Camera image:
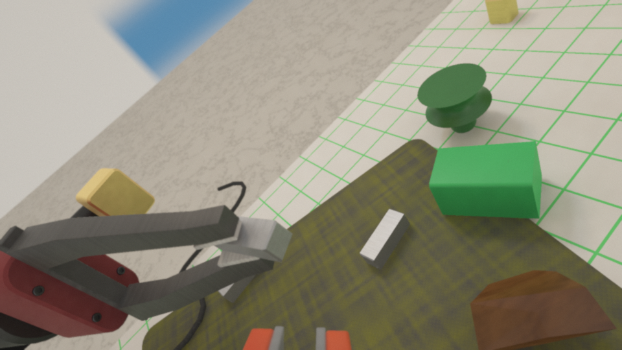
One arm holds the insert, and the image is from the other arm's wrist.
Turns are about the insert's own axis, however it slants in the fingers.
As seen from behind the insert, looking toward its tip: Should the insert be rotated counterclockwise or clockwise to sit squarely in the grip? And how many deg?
Counterclockwise, 7°
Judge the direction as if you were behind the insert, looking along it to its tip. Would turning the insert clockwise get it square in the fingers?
No
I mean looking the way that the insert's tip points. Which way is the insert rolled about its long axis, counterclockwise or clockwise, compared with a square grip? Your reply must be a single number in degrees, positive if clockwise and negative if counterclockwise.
7
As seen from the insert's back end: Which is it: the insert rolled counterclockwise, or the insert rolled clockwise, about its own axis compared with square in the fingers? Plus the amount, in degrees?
Clockwise, 7°
